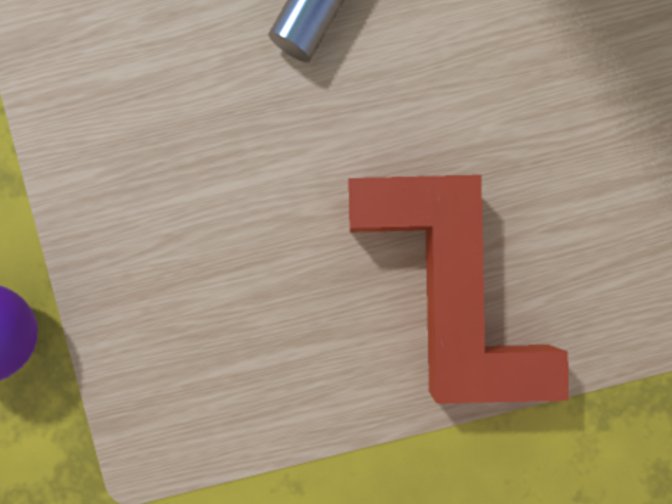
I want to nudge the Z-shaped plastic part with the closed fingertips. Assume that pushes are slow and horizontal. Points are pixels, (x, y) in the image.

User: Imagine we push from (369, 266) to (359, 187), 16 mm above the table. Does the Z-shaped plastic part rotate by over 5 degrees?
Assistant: Yes.
